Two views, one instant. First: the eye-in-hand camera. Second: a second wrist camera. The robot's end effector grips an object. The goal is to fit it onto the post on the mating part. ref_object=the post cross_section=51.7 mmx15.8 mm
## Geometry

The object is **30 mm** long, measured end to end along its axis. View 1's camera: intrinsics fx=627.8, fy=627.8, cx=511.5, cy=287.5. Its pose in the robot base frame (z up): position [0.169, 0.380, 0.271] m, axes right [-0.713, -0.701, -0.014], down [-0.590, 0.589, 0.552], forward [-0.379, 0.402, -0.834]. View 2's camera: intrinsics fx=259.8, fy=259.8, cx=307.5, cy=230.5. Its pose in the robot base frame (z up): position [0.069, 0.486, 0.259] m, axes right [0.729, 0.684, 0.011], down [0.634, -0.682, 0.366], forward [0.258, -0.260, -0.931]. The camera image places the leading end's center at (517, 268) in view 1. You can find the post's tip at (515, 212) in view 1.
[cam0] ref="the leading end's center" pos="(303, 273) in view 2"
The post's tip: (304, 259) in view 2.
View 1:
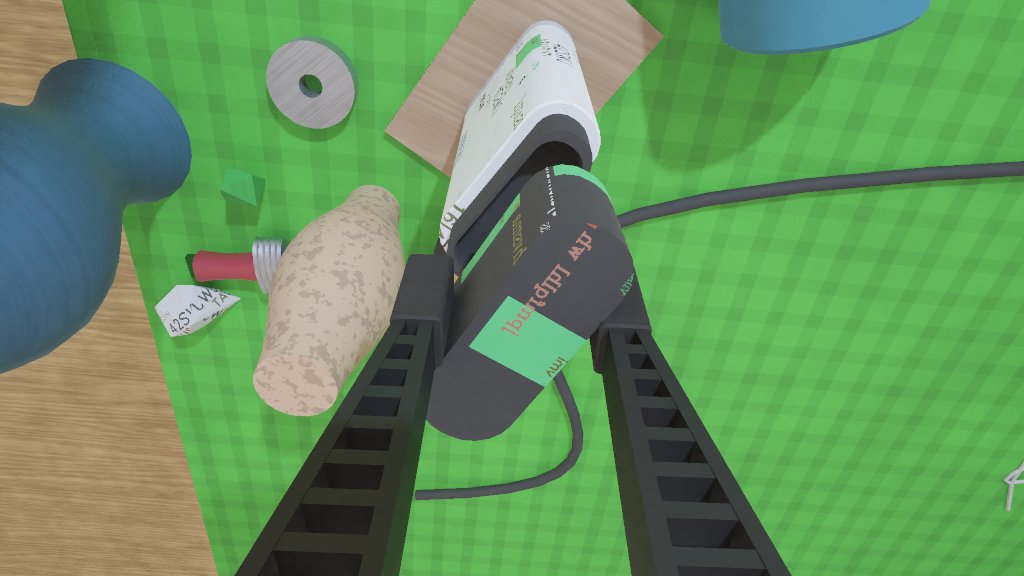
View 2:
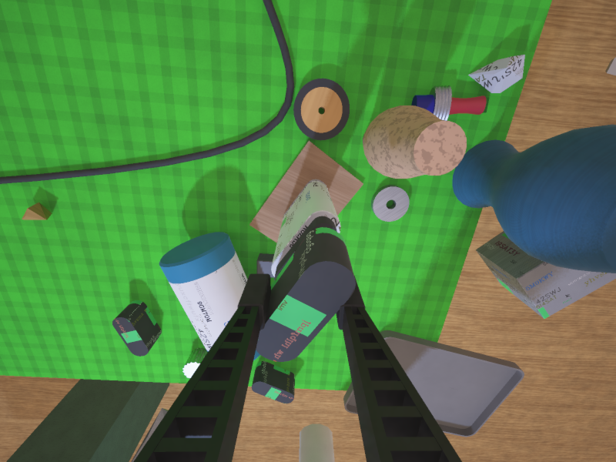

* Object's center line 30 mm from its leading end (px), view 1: (519, 342)
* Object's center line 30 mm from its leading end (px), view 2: (301, 316)
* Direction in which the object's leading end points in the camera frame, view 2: [0.01, -0.42, 0.91]
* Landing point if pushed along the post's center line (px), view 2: (303, 253)
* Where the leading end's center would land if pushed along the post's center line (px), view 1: (518, 224)
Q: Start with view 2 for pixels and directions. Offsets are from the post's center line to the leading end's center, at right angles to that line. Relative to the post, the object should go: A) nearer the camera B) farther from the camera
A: B
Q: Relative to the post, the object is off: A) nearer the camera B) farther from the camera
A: A
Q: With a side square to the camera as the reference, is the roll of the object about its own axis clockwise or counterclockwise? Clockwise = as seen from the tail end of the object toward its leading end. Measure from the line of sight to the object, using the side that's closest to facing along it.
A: Clockwise
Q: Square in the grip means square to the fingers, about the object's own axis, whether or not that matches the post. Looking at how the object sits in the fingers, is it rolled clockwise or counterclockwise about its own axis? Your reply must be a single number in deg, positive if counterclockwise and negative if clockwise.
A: -31
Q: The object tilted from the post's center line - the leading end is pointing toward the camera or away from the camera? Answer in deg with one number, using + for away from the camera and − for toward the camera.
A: -3
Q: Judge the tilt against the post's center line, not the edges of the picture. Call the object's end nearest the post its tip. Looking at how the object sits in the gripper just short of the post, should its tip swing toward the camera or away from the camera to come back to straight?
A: Its tip should swing 3° away from the camera.
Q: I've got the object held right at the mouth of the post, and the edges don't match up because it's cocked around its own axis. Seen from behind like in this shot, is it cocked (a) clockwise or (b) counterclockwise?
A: b
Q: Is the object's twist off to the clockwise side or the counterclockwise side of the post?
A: counterclockwise
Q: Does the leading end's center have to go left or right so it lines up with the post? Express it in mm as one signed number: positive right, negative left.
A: 1
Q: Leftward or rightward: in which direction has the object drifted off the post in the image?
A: Leftward
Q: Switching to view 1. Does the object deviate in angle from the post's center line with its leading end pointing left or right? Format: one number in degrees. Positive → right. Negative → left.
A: -1
